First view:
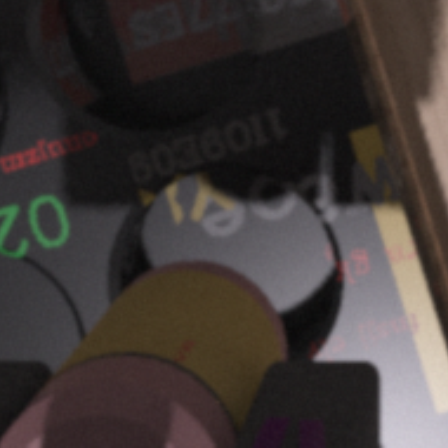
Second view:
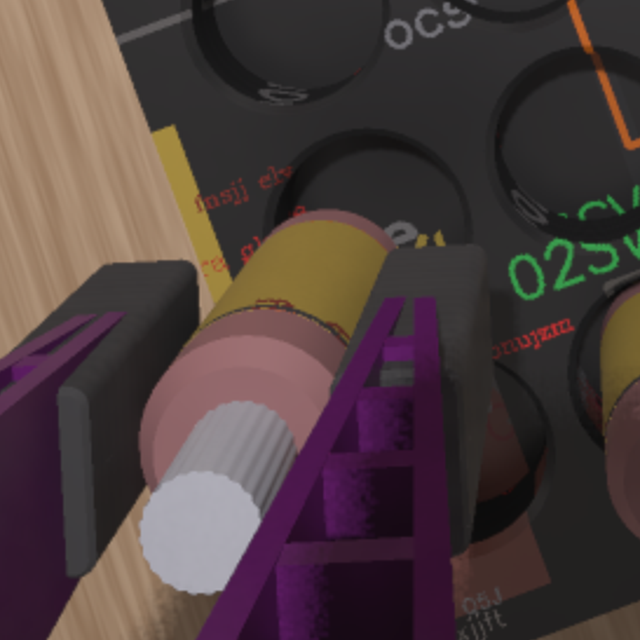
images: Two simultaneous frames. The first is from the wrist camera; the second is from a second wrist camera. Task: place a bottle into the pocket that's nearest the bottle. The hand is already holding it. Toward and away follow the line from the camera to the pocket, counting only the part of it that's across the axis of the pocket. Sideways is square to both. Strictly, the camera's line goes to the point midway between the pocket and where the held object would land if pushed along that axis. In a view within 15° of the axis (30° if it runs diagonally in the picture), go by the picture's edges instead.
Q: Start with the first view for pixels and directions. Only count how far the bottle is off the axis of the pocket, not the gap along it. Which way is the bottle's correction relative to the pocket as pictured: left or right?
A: Left
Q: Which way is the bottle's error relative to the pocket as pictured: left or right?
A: Right
